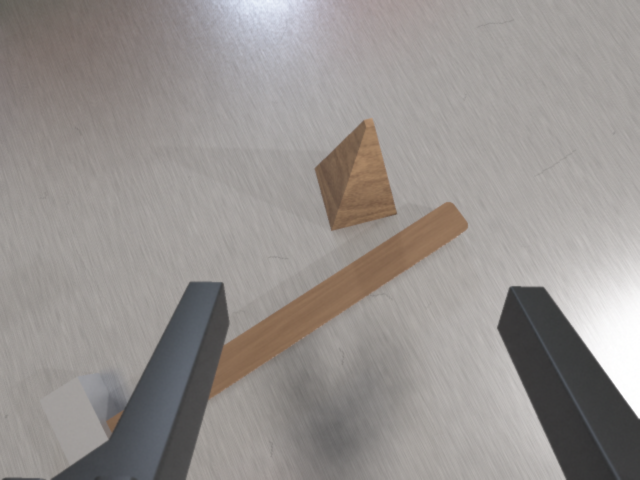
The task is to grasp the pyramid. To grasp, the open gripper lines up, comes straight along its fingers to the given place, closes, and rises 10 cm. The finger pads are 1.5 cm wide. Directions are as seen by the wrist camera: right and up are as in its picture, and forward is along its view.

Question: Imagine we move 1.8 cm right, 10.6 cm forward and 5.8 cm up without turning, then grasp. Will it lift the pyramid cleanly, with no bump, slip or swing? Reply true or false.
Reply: true

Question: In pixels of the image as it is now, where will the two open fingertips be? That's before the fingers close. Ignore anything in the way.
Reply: [306, 159] and [450, 161]

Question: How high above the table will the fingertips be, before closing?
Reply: 4.9 cm

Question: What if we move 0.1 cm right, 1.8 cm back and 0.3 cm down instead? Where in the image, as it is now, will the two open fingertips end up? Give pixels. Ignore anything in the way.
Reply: [212, 330] and [539, 335]

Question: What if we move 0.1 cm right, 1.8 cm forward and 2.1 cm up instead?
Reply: [242, 228] and [481, 231]
